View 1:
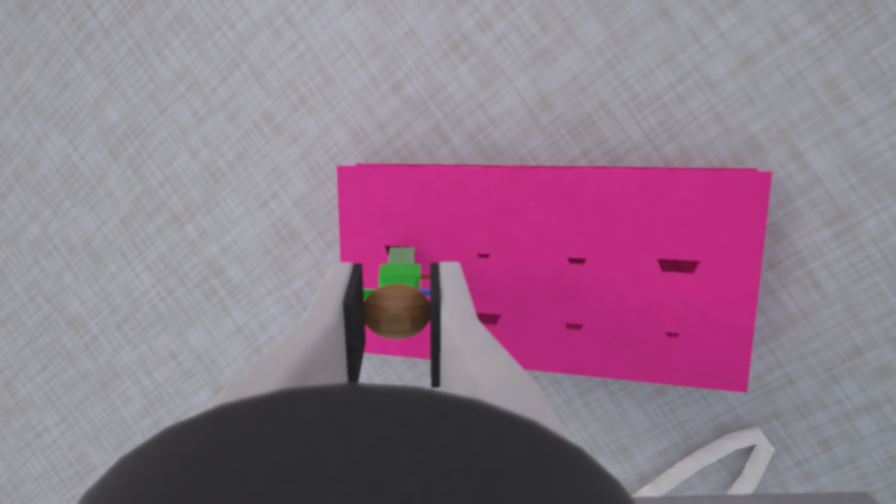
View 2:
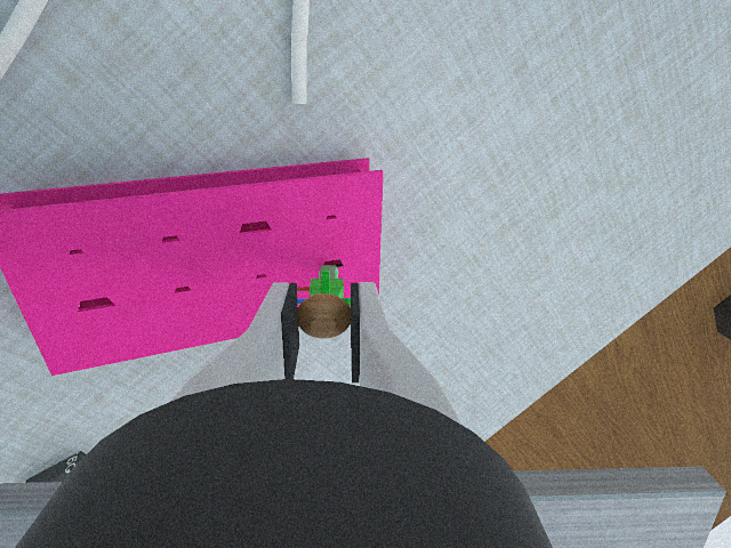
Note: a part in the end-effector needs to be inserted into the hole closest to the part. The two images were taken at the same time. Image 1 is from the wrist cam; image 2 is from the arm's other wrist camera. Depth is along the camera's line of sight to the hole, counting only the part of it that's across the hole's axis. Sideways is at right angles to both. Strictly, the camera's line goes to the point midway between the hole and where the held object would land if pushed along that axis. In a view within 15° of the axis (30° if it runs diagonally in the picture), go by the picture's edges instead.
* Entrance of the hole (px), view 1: (397, 251)
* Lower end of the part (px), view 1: (402, 250)
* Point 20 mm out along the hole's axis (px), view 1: (374, 264)
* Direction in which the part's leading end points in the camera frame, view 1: [-0.04, -0.37, 0.93]
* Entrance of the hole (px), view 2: (332, 264)
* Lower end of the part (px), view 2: (328, 268)
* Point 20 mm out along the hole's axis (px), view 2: (347, 289)
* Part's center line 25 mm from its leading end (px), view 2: (326, 292)
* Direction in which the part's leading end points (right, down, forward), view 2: [-0.04, -0.37, 0.93]
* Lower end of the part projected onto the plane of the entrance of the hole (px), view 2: (327, 266)
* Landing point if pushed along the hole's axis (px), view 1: (403, 249)
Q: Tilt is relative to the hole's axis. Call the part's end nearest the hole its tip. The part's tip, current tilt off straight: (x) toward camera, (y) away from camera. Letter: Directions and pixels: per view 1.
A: y
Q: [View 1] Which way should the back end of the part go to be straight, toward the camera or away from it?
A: Away from the camera, by 10°.
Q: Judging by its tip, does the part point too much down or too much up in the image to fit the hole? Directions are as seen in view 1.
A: up
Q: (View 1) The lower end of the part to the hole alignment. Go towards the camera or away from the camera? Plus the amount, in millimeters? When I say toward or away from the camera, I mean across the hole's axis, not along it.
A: 2.2 mm away
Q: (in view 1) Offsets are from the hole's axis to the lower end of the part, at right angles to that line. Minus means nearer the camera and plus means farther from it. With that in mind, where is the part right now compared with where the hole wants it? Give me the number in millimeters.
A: -2.2 mm
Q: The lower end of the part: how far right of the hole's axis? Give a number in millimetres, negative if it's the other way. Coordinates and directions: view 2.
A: -2.2
